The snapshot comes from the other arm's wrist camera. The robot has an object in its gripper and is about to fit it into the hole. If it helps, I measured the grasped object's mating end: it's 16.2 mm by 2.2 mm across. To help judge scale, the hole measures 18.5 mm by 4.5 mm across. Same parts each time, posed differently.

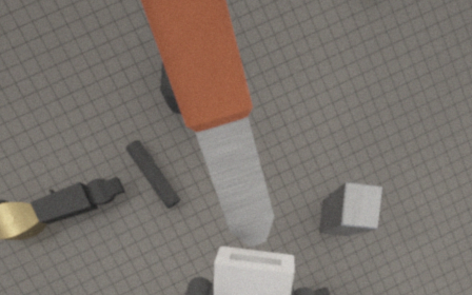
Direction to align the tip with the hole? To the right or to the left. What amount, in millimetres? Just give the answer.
Left, 0.1 mm

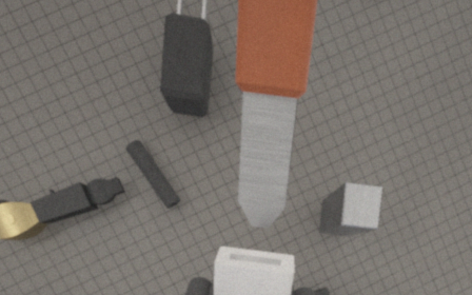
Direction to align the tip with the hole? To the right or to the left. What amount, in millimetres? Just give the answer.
Left, 0.3 mm
